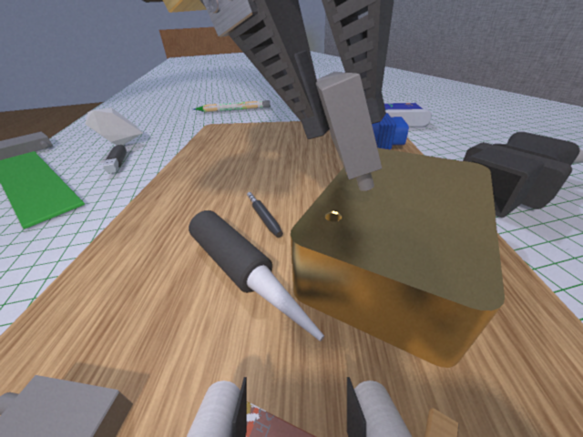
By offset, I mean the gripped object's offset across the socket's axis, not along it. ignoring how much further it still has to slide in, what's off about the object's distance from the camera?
it's too far
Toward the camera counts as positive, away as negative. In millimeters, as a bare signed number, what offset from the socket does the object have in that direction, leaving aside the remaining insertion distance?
-3.5
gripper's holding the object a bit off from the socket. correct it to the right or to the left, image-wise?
to the left
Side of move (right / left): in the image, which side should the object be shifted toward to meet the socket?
Left
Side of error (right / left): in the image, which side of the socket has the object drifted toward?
Right
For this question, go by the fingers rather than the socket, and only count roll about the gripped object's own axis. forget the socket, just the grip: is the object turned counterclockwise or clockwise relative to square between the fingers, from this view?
counterclockwise
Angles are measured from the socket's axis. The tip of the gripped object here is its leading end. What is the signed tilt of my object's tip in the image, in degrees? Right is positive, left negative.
21°
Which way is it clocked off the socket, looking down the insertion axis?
Counterclockwise
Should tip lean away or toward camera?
away
